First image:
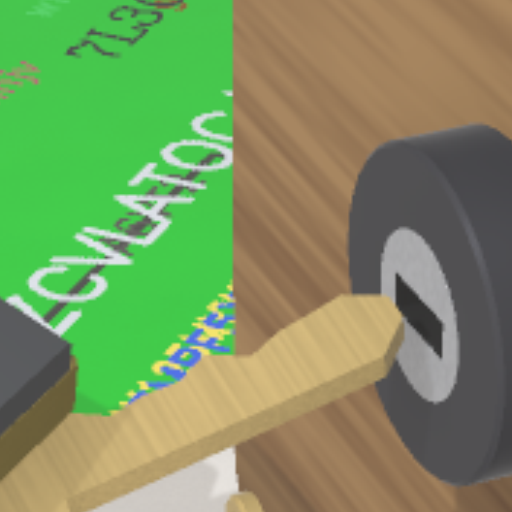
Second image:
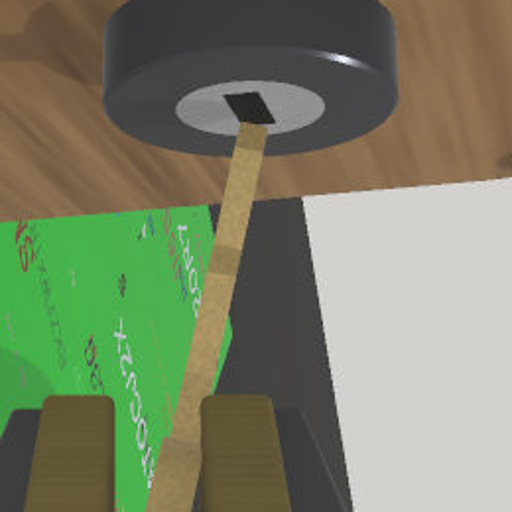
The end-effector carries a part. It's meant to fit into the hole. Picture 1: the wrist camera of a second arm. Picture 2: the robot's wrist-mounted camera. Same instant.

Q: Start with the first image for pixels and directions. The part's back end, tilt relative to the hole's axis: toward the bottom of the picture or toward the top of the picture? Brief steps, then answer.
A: Tip at [396, 316]
30 mm back along its center line: [39, 477]
If it were straight, that would be at [23, 399]
The difference has a component of 80.0 px toward the bottom of the picture
At about 13.6 px/mm, that's 80.0 / 13.6 = 5.9 mm
Its back end leans asin(5.9 / 30) = 11° that way, so its tip points toward the top of the picture
Final answer: down
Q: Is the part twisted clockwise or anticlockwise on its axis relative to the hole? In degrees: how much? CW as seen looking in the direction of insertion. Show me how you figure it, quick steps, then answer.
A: Across its tip, its midline runs from [389, 306] to [403, 326]
Matched to the hole, that would run from [390, 309] to [403, 323]
So it's rolled about 16° clockwise
Final answer: clockwise, 16 deg
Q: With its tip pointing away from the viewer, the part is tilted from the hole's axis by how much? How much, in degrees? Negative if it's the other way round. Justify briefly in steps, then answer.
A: If it were straight, the part would be seen about 68° from end-on
It's seen about 75° from end-on
Its back end leans 75 - 68 = 7° away from the viewer, so its tip points toward the viewer
Final answer: -7
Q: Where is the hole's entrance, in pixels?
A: [419, 315]
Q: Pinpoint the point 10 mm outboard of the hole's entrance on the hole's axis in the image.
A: [298, 342]
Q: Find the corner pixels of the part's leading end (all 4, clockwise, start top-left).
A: [388, 296], [402, 316], [404, 337], [390, 317]
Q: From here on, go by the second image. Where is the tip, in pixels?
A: [254, 128]
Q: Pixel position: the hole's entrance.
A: [250, 109]
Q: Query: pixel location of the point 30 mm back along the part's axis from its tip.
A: [182, 453]
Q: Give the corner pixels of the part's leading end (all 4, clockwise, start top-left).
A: [240, 121], [268, 127], [267, 134], [239, 128]
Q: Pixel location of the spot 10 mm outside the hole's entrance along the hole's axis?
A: [252, 213]
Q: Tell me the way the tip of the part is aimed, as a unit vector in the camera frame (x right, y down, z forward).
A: [0.22, -0.94, 0.25]
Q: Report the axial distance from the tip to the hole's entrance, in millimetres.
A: 1.9 mm
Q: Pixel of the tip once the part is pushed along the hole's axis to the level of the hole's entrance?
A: [253, 108]
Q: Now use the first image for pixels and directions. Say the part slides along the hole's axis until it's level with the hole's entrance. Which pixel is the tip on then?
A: [419, 311]
